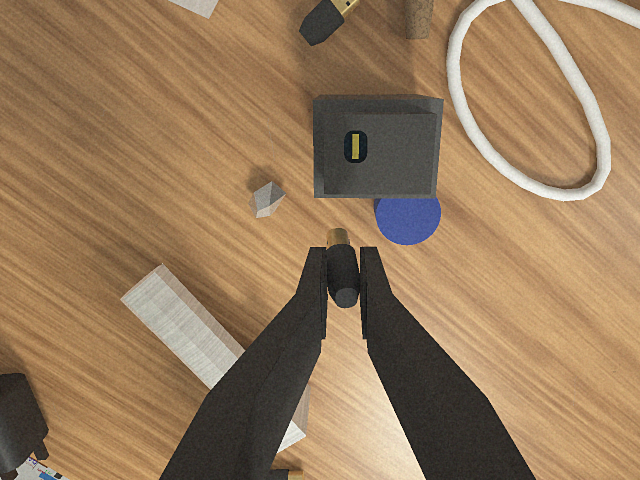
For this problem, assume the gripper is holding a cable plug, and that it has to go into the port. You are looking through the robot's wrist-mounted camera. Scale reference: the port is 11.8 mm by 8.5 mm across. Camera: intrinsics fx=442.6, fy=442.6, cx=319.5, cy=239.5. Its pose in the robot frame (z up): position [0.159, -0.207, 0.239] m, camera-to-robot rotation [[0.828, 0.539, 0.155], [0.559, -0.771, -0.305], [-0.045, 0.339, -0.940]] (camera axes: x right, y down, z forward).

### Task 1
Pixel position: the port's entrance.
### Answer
(355, 146)
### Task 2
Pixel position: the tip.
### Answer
(336, 239)
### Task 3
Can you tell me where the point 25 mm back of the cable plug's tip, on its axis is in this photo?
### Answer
(344, 287)
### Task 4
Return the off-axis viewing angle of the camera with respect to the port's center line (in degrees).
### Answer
8°
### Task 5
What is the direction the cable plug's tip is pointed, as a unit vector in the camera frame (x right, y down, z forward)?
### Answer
[-0.07, -0.62, 0.78]
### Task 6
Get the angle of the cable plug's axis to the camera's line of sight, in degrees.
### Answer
39°
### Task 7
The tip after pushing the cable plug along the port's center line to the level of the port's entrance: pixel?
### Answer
(337, 231)
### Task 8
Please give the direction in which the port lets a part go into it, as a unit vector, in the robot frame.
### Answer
[0.00, 0.00, -1.00]
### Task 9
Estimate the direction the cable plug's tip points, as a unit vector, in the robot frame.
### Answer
[-0.27, 0.20, -0.94]
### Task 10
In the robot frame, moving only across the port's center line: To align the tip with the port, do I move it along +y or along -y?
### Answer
+y
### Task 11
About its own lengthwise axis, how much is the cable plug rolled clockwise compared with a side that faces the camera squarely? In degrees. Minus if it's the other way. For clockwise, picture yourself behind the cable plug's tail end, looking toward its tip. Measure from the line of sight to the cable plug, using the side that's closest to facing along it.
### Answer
7
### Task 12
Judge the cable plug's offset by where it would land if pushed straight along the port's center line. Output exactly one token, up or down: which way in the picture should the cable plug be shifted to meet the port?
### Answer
up
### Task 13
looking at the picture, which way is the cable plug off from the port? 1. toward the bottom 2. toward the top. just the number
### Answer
1
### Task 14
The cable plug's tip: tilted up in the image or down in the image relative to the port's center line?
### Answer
up
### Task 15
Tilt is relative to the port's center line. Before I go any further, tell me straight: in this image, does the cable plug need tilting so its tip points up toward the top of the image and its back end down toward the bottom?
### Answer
No
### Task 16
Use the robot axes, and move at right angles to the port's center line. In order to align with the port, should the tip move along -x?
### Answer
yes
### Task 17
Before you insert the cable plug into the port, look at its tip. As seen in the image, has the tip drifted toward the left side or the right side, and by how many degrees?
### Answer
The left side, 7 degrees
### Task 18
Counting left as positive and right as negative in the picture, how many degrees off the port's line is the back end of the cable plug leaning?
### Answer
-7°
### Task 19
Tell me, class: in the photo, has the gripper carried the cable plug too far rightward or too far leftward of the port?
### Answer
It has carried it too far leftward.
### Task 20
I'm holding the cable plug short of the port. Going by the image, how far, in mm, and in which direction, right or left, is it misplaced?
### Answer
6.3 mm, left
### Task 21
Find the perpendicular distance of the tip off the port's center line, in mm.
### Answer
33.1 mm
